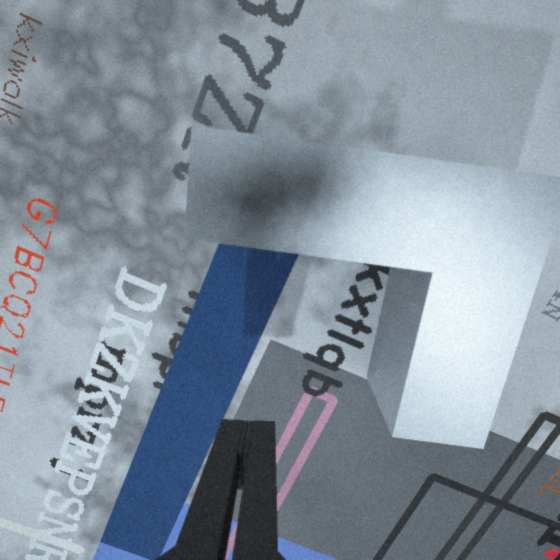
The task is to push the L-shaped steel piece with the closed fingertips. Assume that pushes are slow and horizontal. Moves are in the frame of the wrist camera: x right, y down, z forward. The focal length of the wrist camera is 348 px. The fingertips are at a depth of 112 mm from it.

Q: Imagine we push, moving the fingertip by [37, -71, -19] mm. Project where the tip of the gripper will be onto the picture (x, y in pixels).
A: [382, 203]

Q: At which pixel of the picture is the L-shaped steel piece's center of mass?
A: [386, 256]

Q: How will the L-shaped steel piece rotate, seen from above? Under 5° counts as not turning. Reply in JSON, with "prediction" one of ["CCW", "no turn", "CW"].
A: {"prediction": "CW"}

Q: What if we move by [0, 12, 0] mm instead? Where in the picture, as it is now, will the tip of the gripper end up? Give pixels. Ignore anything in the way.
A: [248, 476]

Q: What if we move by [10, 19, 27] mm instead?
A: [279, 455]
